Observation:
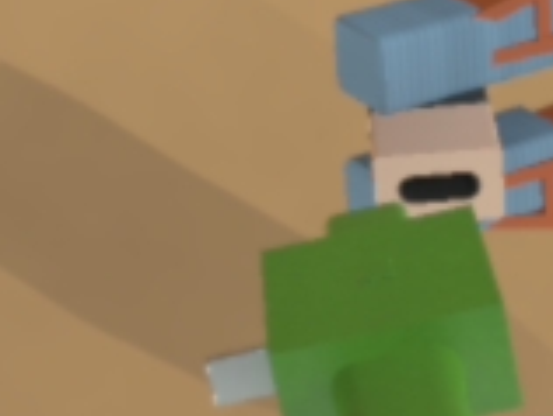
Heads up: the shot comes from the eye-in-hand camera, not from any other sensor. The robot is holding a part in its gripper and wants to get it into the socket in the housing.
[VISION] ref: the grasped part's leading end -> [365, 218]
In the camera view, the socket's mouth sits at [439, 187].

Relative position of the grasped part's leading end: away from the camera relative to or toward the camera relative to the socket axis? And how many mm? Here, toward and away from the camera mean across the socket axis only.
toward, 6.4 mm
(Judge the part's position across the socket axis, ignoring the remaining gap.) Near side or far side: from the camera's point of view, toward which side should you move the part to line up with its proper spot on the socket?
Far side
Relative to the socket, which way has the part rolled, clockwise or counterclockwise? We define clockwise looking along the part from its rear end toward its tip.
counterclockwise
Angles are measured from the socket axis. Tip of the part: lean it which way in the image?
Right
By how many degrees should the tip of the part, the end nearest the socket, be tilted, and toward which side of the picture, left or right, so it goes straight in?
3° to the right
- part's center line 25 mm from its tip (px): [396, 377]
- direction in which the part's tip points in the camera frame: [-0.13, -0.28, 0.95]
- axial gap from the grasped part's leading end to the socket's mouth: 17.3 mm
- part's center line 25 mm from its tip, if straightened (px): [377, 374]
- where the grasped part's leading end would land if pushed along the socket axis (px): [359, 136]
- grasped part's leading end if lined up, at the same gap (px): [453, 274]
